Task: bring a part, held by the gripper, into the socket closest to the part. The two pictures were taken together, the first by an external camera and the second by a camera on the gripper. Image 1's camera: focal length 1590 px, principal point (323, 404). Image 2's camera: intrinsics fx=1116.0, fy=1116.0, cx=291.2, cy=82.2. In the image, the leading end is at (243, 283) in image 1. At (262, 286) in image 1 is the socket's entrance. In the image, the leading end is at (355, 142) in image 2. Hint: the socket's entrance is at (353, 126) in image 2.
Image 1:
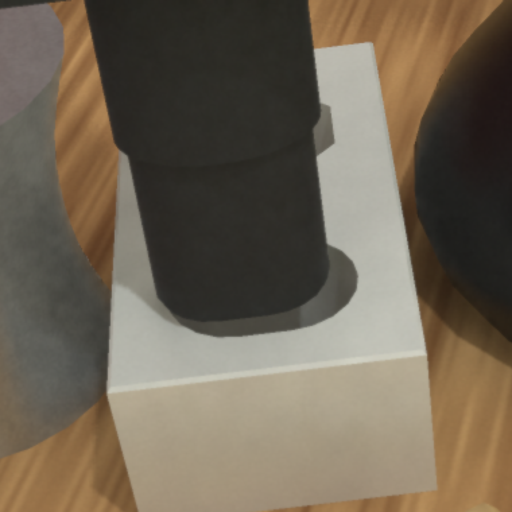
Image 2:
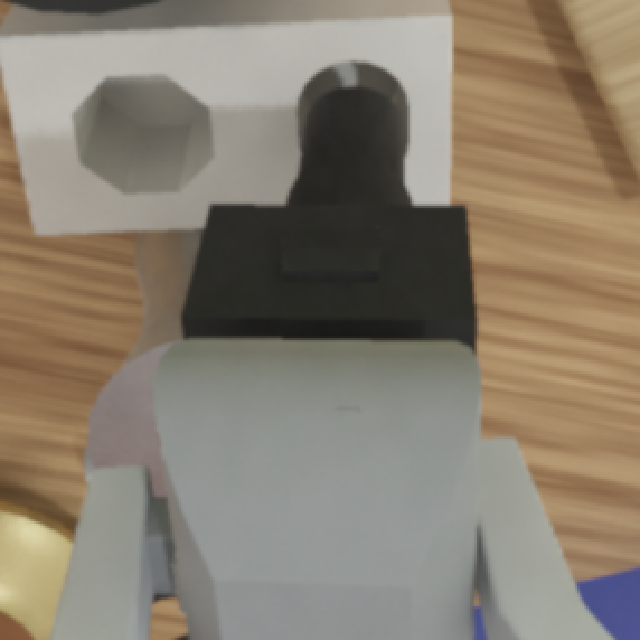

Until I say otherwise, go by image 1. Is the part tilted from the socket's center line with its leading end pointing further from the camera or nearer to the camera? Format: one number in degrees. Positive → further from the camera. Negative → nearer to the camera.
-4
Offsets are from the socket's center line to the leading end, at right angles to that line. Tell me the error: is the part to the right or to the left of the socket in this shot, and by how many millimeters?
To the left, 3 millimeters
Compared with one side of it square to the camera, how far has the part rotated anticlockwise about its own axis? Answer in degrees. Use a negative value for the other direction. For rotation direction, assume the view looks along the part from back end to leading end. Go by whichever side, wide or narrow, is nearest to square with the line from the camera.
-4
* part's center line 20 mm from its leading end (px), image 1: (223, 163)
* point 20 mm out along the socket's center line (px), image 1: (243, 174)
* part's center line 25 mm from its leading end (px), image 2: (350, 218)
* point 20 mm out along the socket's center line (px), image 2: (357, 184)
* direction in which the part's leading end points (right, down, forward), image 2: [0.08, -0.47, 0.88]
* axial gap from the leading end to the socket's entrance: 1 mm
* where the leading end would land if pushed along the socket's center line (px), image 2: (354, 138)
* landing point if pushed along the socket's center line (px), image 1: (244, 289)
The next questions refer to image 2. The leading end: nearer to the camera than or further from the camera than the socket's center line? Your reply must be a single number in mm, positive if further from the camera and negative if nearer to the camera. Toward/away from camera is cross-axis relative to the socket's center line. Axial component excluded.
3
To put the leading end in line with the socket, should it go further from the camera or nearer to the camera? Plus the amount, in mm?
nearer, 3 mm
